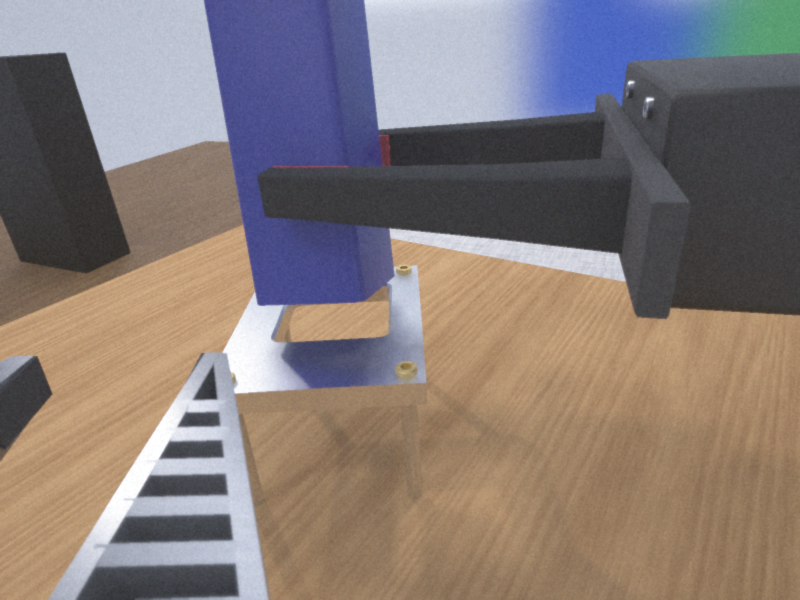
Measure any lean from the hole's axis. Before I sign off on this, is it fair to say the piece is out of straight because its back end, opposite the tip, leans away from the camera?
Yes

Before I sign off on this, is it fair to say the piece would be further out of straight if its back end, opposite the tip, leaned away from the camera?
Yes

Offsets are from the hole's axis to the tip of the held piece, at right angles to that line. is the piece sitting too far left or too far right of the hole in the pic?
too far left

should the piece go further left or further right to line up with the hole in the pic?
further right

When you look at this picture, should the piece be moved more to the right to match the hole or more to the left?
right

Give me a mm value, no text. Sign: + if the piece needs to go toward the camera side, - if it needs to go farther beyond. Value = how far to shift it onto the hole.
-2.1
